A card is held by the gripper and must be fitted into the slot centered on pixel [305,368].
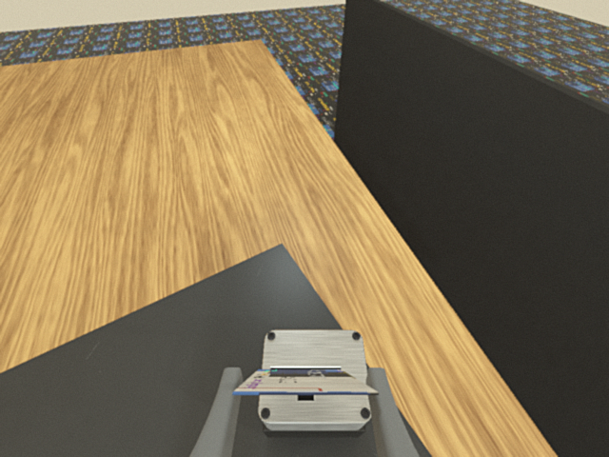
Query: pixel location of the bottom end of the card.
(300, 370)

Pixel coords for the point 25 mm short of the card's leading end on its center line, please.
(301, 374)

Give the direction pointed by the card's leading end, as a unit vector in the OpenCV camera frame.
[-0.04, 0.36, 0.93]

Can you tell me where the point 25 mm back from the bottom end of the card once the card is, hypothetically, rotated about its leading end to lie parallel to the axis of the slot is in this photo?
(300, 357)

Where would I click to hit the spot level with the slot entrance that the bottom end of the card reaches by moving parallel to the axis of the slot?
(301, 385)

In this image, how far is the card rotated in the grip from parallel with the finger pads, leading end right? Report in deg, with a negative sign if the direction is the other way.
-2

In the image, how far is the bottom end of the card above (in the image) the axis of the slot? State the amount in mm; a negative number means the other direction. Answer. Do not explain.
-12.3

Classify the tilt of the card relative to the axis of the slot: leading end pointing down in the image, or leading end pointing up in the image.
Up

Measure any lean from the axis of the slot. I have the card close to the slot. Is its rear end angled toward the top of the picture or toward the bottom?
Bottom

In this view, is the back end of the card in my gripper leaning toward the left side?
No
